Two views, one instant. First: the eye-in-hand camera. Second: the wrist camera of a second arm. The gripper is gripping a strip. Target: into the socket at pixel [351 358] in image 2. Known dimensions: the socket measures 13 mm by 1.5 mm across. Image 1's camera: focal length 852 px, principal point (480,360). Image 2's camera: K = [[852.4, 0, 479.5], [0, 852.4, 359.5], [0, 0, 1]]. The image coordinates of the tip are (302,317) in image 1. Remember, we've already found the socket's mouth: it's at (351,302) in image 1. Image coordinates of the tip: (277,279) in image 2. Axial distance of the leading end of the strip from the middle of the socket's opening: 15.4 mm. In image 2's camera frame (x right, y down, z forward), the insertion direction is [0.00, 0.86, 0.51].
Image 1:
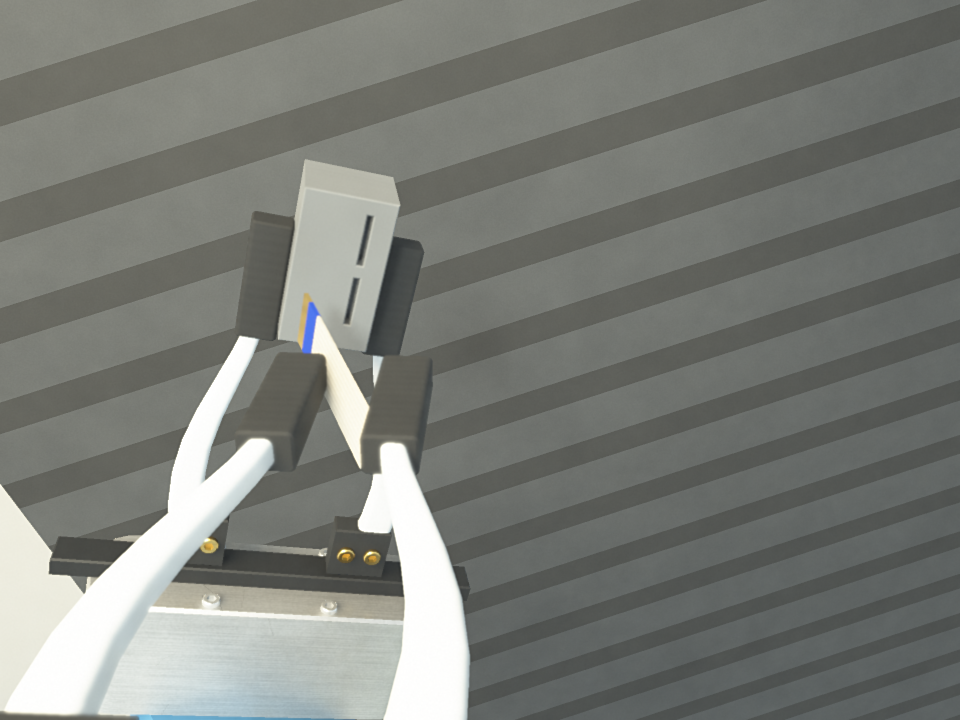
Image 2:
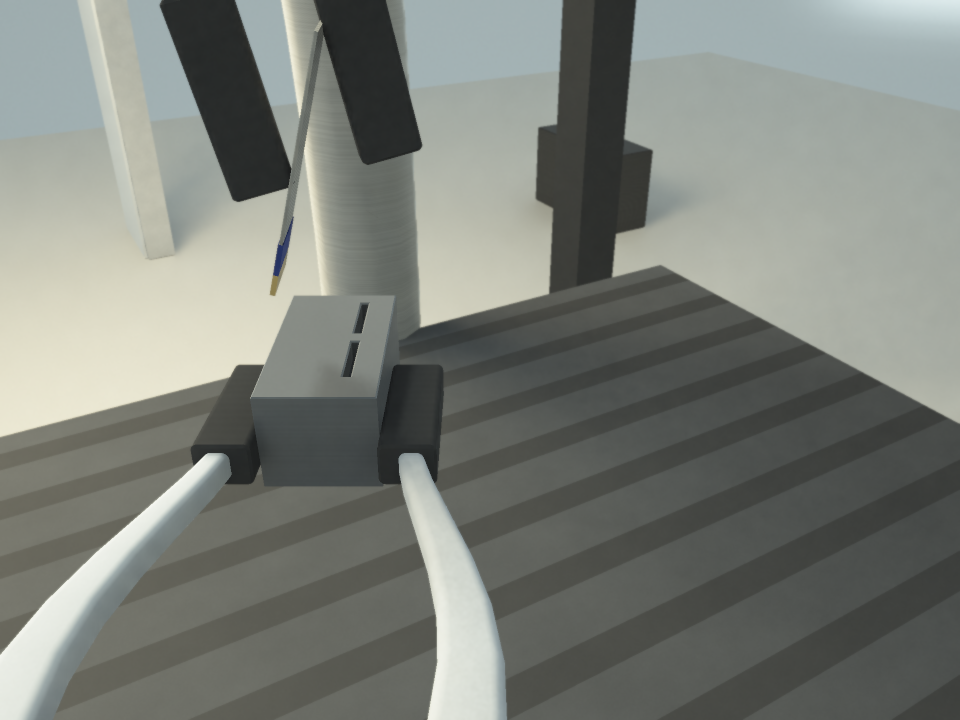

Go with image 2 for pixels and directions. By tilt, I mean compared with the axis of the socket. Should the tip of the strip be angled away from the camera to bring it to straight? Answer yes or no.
no

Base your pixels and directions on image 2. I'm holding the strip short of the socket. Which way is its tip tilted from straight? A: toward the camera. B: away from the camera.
B

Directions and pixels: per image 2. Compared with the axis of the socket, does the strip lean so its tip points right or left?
Left

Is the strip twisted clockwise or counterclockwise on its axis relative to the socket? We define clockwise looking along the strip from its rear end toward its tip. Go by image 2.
Counterclockwise

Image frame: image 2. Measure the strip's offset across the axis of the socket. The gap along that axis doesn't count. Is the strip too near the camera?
No

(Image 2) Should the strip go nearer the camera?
Yes

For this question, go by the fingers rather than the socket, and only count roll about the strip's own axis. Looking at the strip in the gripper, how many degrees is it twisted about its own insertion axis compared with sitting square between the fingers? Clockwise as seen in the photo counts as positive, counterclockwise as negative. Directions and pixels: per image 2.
14°

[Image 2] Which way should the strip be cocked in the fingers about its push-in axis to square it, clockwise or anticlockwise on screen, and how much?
anticlockwise, 14°

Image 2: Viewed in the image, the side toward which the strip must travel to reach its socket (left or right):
Right

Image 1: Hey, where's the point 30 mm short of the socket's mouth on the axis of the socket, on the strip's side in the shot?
(358,365)

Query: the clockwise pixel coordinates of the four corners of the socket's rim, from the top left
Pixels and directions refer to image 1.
(354,278), (360,279), (349,325), (343,324)

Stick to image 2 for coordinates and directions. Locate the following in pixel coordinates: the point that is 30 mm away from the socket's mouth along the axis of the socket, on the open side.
(337,207)

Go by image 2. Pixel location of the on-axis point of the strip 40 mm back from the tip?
(314,59)

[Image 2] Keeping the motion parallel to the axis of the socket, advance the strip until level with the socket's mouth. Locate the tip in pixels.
(287,352)

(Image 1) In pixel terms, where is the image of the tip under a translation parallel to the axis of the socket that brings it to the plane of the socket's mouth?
(302,286)

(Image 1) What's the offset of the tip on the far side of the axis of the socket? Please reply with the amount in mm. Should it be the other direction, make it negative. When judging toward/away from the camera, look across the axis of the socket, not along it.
-4.7

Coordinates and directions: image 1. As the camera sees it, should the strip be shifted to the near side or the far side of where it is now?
the far side

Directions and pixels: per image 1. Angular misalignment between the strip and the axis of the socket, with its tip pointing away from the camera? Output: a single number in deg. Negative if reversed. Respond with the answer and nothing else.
-5

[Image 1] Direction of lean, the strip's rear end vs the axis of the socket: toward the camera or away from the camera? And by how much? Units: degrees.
Away, 5°
